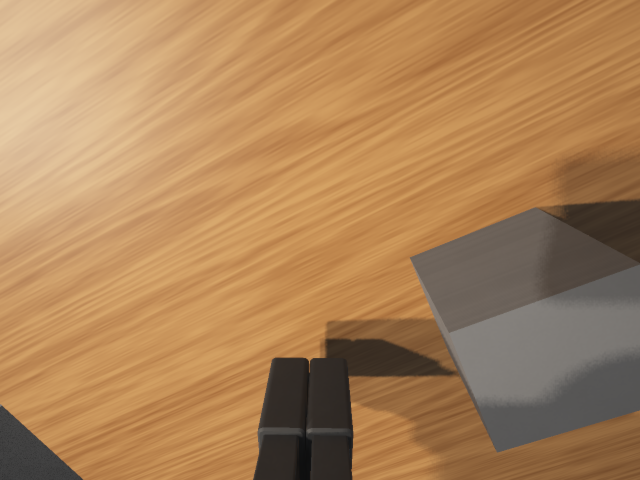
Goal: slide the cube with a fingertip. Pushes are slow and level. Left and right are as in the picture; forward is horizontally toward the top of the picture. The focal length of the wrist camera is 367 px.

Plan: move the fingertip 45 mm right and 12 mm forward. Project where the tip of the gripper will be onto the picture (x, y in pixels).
(474, 354)

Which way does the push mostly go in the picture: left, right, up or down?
right

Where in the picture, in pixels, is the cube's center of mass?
(517, 319)

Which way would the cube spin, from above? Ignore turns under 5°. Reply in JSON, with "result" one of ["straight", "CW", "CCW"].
{"result": "CCW"}

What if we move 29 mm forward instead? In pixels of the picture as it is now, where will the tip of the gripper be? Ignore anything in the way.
(308, 299)

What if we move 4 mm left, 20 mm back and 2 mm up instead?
(296, 444)
